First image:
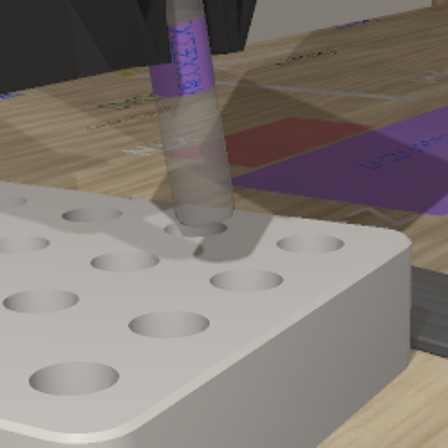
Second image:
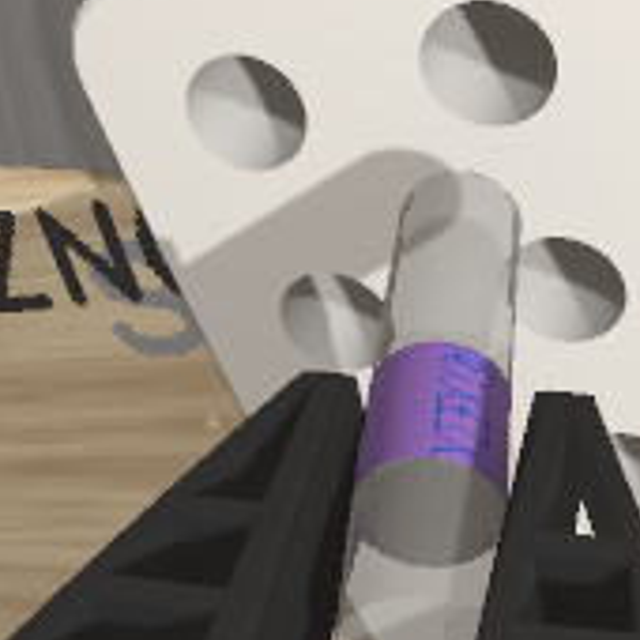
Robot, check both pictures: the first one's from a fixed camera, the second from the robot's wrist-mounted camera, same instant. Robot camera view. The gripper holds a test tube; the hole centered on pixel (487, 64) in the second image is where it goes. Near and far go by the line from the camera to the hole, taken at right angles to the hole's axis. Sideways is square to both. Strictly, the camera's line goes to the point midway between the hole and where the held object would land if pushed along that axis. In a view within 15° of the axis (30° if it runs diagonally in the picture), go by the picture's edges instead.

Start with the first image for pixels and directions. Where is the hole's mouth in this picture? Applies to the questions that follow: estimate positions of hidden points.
x=246, y=280

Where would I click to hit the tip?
x=205, y=216

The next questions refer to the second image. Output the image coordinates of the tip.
x=461, y=217

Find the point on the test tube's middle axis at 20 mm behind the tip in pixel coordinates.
x=442, y=371

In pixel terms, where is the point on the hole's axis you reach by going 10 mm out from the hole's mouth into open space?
x=456, y=122

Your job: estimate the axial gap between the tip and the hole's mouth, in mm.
9.3

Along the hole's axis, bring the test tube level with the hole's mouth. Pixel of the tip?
x=487, y=159

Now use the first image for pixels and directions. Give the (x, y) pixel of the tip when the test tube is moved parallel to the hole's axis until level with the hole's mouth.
x=207, y=268

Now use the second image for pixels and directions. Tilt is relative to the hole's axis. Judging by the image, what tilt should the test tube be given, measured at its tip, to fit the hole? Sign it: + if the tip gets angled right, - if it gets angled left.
10°

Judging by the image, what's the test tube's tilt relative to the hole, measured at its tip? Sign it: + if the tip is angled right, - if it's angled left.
-10°

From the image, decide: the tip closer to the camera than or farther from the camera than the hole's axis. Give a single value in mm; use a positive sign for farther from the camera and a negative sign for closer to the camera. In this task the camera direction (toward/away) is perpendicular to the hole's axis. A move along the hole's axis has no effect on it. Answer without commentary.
8.8

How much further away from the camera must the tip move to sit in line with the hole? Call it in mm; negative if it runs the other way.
-8.8

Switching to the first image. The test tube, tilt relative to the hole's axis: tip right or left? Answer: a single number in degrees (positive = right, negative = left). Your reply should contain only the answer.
8

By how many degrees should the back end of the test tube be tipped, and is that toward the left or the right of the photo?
8°, toward the right.
